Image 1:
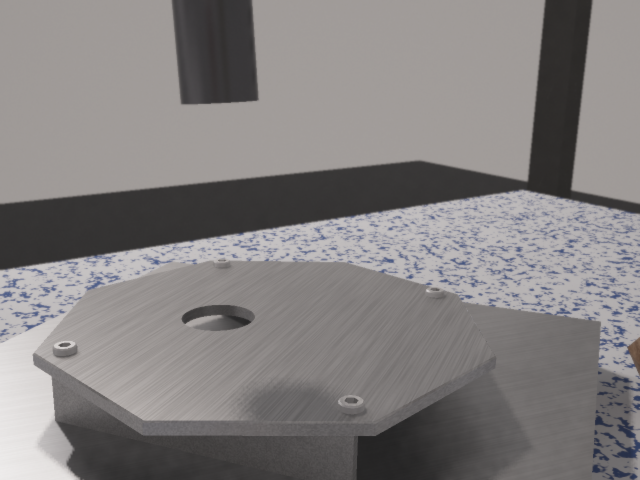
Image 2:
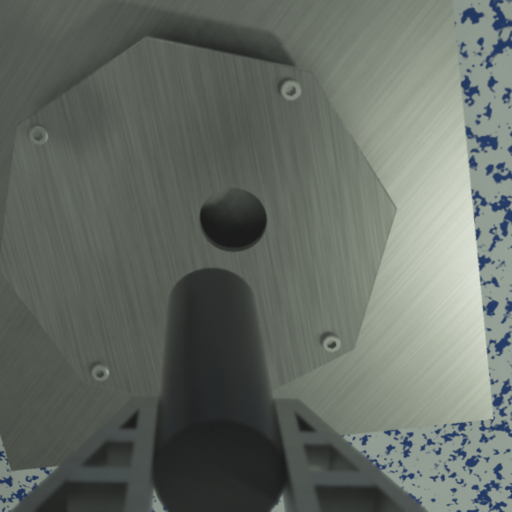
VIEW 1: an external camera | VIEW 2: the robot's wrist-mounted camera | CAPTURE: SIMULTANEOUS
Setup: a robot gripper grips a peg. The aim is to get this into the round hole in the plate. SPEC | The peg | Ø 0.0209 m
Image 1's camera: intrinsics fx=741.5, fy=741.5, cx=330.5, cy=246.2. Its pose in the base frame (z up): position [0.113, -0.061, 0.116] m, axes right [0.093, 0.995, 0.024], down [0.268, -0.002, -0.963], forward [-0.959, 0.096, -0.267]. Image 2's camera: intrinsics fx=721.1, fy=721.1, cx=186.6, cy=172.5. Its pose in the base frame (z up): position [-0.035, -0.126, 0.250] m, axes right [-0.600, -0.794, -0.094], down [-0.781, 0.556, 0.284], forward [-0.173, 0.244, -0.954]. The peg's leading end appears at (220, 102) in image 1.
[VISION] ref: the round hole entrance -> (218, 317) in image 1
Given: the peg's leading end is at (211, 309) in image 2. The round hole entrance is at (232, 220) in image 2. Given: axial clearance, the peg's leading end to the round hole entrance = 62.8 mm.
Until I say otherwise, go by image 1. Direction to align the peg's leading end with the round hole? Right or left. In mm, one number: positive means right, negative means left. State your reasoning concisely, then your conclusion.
Leading end at (220, 102), round hole at (218, 317)
Gap along the axis ≈ 62.8 mm
Pushed straight in, it lands at (223, 320)
Its miss has a component of 4.9 px right
Scale that way ≈ 3.44 px/mm
Offset = 4.9 / 3.44 = 1.4 mm
Answer: -1.4
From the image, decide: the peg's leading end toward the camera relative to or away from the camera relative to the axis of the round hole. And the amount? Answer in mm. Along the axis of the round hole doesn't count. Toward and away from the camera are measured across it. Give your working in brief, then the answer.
Image 1: leading end at (220, 102), round hole at (218, 317)
Image 2: leading end at (211, 309), round hole at (232, 220)
Let g be the gap along the axis, d the offset away from image 1's camera, and s the offset to the right in image 1
s ≈ 1.4 mm
In image 1 it looks 57.7 mm out along the axis: 0.93 g + 0.36 d = 57.7
In image 2 it looks -2.9 mm across the axis (right is positive): 0.7 d - 0.71 s = -2.9
Solving: g = 63.1 mm, d = -2.7 mm
Answer: toward, 2.7 mm
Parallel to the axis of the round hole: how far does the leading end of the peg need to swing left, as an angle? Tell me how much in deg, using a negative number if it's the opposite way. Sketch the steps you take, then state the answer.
Leading end at (220, 102)
20 mm back along its center line: (214, 25)
If it were straight, that would be at (218, 24)
The difference has a component of 4.7 px left
At about 3.85 px/mm, that's 4.7 / 3.85 = 1.2 mm
Its rear end leans asin(1.2 / 20) = 3° that way, so its leading end points right
Answer: 3
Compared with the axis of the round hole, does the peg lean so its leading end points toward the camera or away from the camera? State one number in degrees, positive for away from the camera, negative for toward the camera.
-3
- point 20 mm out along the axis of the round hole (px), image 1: (217, 252)
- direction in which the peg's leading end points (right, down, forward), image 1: [0.04, 0.97, 0.22]
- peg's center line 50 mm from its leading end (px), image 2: (217, 450)
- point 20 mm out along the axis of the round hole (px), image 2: (230, 244)
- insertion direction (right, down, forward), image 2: [0.09, -0.28, 0.95]
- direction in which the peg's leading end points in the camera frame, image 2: [0.01, -0.29, 0.96]
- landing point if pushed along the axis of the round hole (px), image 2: (224, 216)
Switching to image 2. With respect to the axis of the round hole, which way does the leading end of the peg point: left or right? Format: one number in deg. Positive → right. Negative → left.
-5
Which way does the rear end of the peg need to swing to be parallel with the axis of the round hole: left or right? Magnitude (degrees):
left, 5°
